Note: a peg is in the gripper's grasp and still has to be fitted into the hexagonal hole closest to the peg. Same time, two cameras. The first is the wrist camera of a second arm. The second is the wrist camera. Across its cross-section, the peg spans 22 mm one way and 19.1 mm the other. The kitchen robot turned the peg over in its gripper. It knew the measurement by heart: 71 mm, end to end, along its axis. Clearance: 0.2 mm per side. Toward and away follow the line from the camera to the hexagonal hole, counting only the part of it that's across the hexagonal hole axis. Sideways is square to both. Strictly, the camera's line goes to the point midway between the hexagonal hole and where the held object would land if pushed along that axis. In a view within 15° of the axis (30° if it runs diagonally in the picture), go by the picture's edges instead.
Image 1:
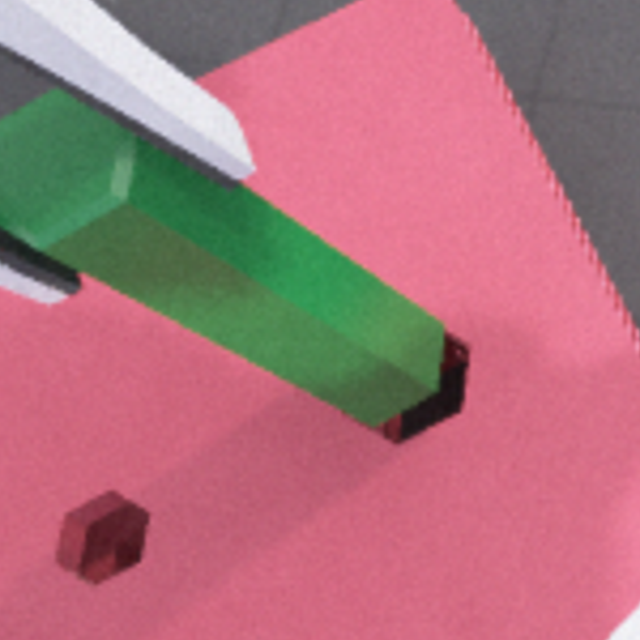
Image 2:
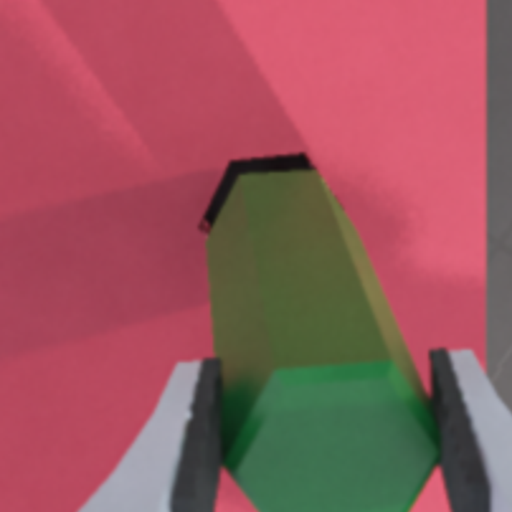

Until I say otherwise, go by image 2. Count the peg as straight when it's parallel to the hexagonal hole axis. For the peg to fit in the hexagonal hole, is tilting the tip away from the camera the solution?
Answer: No

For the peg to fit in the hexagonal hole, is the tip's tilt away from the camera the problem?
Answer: Yes

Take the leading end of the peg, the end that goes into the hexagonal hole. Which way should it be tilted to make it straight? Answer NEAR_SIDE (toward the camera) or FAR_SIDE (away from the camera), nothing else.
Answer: NEAR_SIDE

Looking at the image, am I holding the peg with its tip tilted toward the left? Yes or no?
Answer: No

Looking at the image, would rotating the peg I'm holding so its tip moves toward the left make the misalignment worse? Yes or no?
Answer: No

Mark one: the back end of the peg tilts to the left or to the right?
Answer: left
